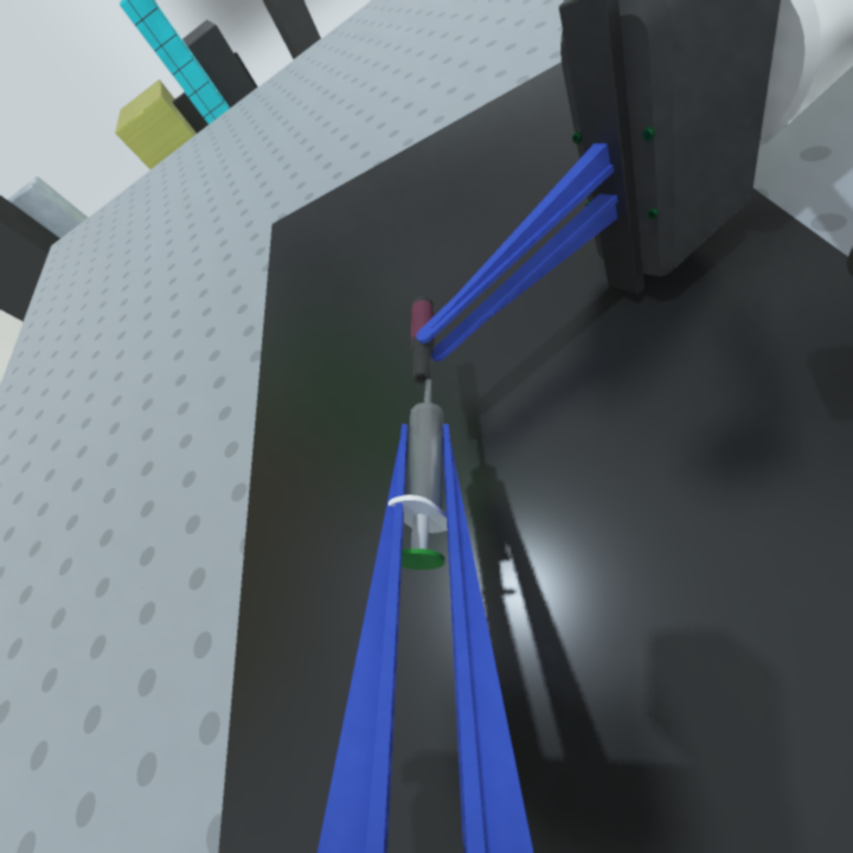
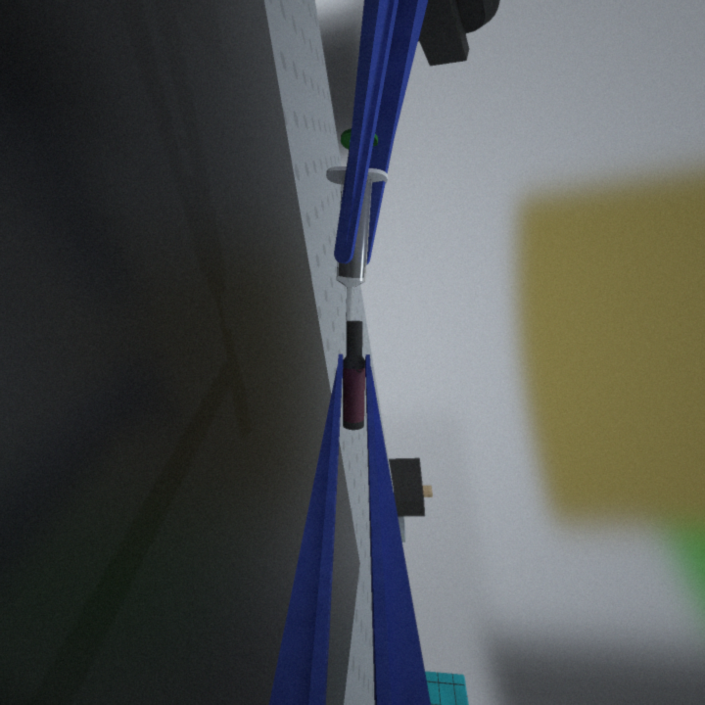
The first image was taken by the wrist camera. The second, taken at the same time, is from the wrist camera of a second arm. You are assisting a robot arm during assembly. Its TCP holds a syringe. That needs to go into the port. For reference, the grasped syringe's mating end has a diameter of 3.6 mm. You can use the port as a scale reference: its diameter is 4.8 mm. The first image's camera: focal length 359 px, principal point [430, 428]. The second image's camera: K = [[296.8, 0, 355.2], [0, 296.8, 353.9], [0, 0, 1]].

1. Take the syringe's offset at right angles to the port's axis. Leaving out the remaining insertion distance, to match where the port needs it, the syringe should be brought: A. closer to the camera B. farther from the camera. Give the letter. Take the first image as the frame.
A
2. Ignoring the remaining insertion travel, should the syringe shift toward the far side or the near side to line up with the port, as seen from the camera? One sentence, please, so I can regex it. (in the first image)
It should shift toward the near side.
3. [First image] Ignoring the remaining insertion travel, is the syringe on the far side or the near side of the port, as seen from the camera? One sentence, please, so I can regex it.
It is on the far side.
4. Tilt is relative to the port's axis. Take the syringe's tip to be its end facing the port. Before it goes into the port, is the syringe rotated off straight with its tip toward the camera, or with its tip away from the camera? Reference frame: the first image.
It's rotated with its tip away from the camera.
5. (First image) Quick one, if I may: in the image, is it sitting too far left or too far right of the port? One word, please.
right
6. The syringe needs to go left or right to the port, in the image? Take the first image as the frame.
Left
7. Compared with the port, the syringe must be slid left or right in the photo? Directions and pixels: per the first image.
Left
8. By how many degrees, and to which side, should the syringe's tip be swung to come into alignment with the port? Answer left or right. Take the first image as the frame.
3 degrees, left
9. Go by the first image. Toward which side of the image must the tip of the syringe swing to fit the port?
Left
